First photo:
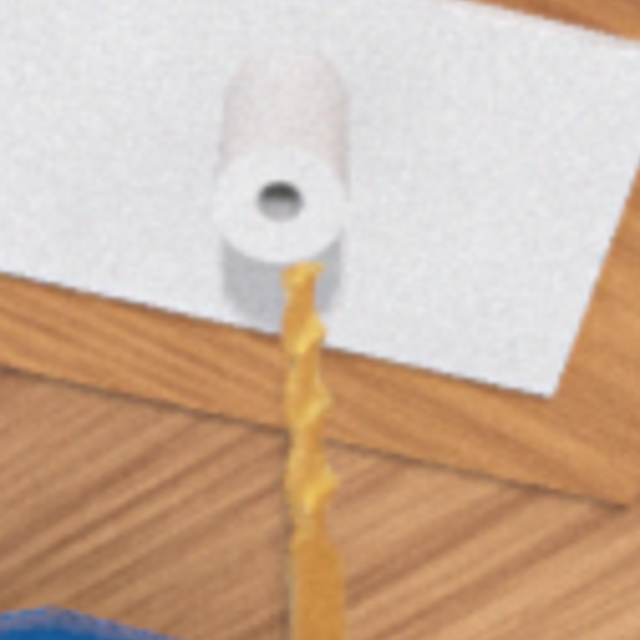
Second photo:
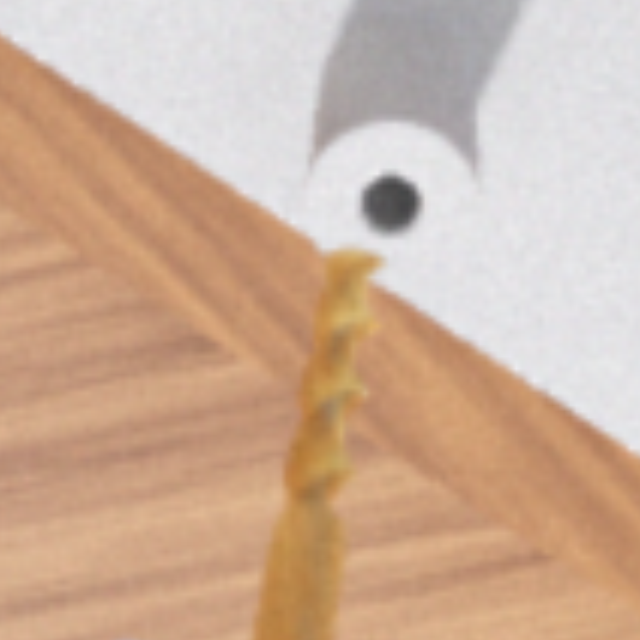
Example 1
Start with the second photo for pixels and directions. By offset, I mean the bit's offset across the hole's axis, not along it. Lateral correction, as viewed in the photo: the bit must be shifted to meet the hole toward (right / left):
Right
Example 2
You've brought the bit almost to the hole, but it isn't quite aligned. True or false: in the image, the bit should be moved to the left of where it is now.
False
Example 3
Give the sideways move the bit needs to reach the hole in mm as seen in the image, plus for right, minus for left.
+1.9 mm
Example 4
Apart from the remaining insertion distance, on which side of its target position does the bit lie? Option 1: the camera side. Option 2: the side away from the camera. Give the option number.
1
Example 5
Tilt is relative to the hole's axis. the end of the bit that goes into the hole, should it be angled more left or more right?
left
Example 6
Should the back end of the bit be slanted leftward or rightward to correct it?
It should be slanted rightward.
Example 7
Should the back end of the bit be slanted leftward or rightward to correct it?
It should be slanted rightward.
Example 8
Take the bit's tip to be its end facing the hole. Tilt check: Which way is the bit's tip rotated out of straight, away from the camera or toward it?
The tip is rotated 3° away from the camera.
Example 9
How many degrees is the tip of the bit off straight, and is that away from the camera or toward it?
3°, away from the camera
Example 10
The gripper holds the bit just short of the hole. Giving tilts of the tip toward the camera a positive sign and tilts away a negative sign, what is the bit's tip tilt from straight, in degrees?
-3°
